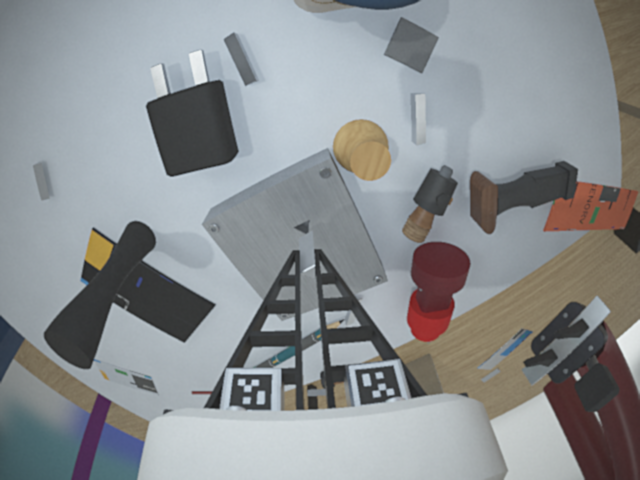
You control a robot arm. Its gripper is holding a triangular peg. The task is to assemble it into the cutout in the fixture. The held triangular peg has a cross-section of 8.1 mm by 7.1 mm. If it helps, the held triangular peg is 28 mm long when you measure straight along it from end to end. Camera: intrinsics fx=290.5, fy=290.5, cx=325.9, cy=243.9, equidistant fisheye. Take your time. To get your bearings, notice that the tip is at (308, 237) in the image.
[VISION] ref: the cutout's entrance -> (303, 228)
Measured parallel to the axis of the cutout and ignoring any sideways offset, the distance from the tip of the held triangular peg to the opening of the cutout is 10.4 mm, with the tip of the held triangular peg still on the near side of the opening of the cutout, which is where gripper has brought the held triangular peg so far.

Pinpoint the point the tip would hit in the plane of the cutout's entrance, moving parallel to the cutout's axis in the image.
(307, 226)
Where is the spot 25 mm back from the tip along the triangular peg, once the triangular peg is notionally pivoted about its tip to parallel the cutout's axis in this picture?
(309, 268)
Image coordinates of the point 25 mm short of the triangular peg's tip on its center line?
(309, 267)
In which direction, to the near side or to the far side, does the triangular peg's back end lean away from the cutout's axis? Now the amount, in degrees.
0 degrees
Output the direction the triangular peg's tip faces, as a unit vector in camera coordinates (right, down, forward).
[-0.08, -0.56, 0.83]
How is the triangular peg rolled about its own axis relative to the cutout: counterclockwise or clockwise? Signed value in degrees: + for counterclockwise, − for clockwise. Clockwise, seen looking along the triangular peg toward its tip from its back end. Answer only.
6
